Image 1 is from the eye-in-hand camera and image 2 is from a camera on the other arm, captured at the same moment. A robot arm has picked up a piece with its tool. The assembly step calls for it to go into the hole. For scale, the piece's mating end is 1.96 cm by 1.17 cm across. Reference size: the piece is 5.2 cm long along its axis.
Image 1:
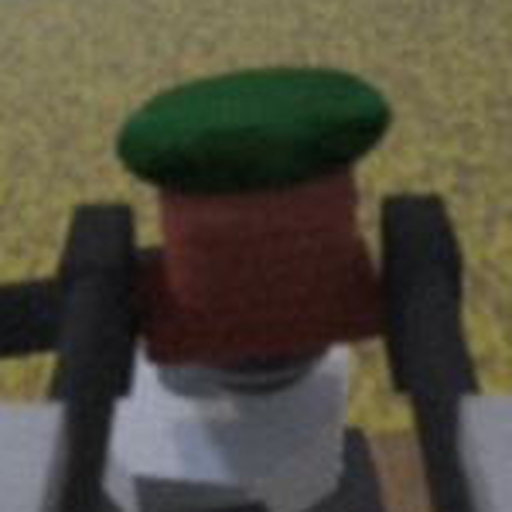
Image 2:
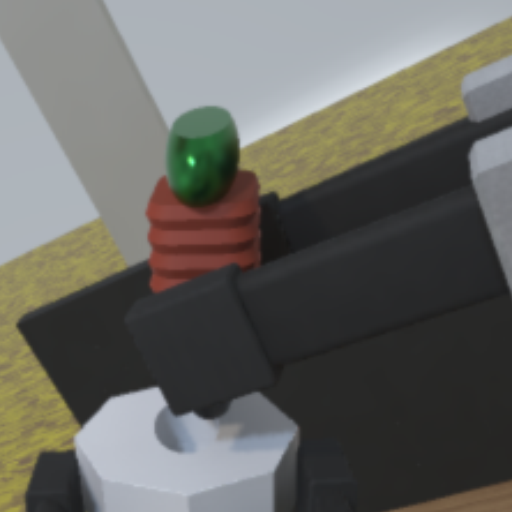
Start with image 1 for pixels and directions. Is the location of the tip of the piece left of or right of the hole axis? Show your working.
Tip at (260, 374), hole at (225, 362)
Gap along the axis ≈ 2.2 mm
Pushed straight in, it lands at (261, 383)
Its miss has a component of 34.3 px right
Scale that way ≈ 7.13 px/mm
Offset = 34.3 / 7.13 = 4.8 mm
Answer: Right
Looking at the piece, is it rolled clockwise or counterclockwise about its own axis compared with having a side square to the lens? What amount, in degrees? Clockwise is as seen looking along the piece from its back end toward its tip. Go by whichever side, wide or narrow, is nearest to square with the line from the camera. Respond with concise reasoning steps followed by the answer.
Across its tip, its midline runs from (217, 379) to (304, 368)
Square to the camera, that would run from (217, 375) to (304, 373)
So it's rolled about 7° counterclockwise
Answer: Counterclockwise, 7 deg
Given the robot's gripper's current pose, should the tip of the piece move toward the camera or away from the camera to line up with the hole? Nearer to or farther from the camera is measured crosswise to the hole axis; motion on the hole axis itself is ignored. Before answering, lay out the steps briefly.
Image 1: tip at (260, 374), hole at (225, 362)
Image 2: tip at (211, 403), hole at (186, 425)
Let g be the gap along the axis, d the offset away from image 1's camera, and s the offset to the right in image 1
s ≈ 4.8 mm
In image 1 it looks -1.8 mm out along the axis: 0.59 g + 0.8 d - 0.02 s = -1.8
In image 2 it looks 3.8 mm out along the axis: 0.87 g + 0.11 d + 0.49 s = 3.8
Solving: g = 2.1 mm, d = -3.7 mm
Answer: Away
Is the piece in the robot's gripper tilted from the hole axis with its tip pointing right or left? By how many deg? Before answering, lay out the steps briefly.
Tip at (260, 374)
50 mm back along its center line: (252, 106)
If it were straight, that would be at (252, 106)
The difference has a component of 0.0 px left
At about 9.14 px/mm, that's 0.0 / 9.14 = 0.0 mm
Its back end leans asin(0.0 / 50) = 0° that way
Answer: 0 deg
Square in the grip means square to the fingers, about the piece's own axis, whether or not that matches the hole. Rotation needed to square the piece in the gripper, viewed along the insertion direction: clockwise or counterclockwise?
Clockwise
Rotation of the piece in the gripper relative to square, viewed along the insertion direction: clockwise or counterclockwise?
Counterclockwise
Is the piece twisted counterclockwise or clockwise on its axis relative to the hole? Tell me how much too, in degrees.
Clockwise, 7 deg
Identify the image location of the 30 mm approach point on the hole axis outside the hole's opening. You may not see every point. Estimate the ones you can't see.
(216, 219)
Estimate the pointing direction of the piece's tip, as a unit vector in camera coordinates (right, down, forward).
[0.09, 0.66, 0.74]
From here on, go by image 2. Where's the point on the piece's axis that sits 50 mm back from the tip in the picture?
(202, 130)
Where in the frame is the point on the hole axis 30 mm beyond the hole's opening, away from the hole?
(179, 272)
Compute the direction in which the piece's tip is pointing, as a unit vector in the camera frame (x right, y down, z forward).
[0.09, 0.87, 0.48]
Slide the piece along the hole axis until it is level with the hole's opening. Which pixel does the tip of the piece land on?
(211, 413)
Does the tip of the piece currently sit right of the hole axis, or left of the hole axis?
Right
